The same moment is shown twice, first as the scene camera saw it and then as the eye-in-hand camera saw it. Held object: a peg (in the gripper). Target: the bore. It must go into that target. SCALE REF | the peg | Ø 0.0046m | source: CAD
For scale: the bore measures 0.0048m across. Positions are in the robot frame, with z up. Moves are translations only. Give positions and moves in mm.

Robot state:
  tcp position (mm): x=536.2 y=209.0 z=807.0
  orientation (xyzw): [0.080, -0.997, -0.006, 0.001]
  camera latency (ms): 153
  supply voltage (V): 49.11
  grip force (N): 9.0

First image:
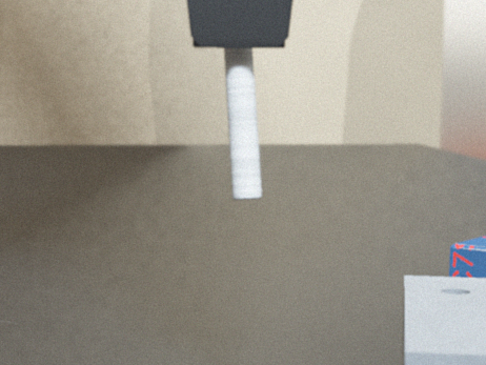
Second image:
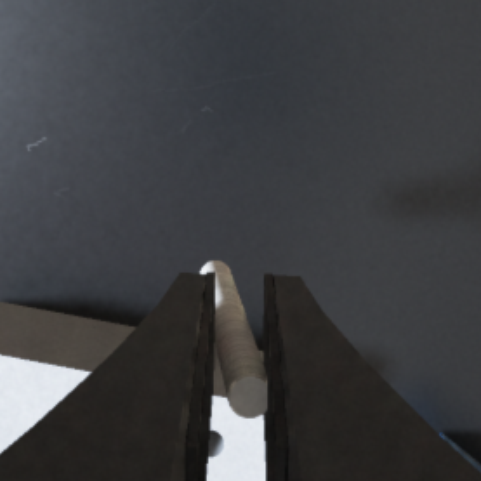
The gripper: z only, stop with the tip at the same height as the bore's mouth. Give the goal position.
x=536.2 y=209.0 z=792.3
